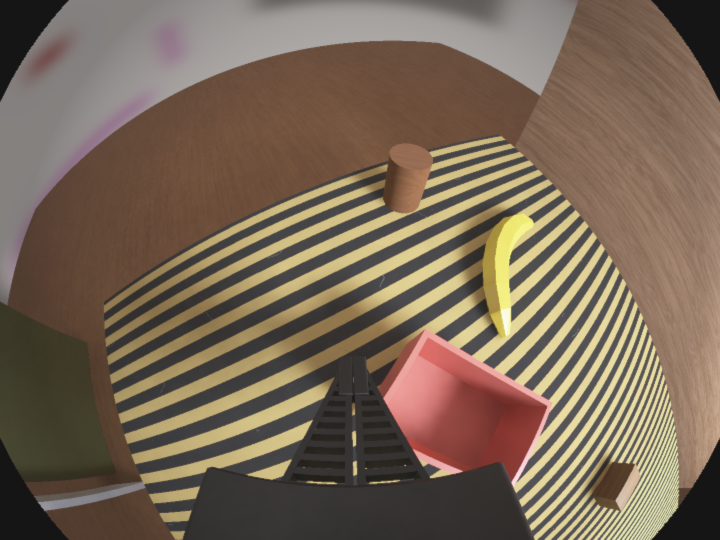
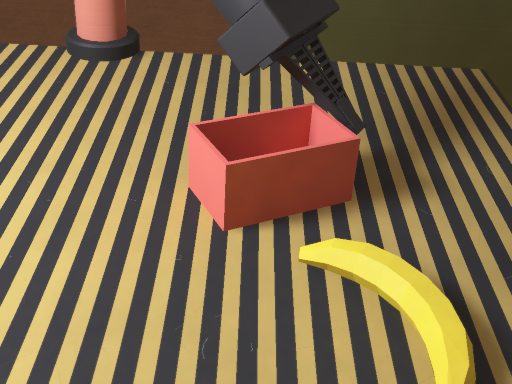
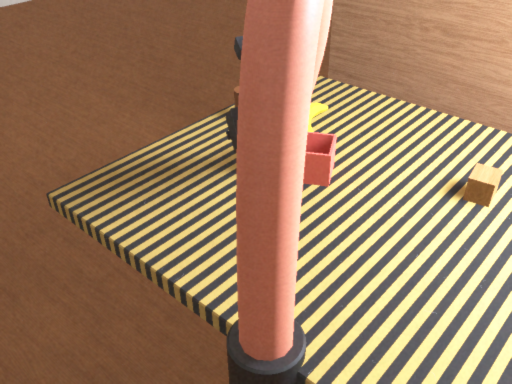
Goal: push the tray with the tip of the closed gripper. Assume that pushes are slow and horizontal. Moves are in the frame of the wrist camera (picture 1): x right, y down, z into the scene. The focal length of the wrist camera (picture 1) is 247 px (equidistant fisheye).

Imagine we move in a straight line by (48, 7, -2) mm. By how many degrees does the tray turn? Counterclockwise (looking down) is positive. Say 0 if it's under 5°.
-8

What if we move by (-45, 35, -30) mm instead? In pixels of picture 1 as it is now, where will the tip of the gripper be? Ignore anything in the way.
(279, 424)

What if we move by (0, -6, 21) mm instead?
(353, 344)

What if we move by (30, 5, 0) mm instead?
(397, 367)
